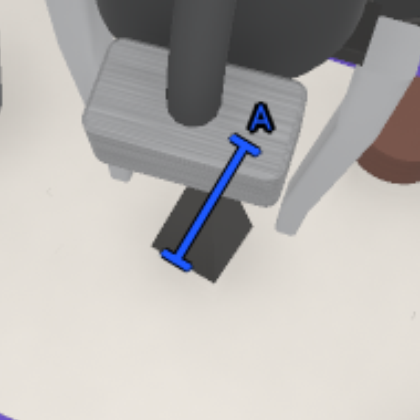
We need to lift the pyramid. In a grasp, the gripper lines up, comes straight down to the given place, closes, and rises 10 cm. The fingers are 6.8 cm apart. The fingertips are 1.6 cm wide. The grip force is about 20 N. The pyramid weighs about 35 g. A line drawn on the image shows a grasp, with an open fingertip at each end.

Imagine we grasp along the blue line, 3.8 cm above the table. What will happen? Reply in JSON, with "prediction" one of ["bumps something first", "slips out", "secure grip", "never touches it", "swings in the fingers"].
{"prediction": "secure grip"}
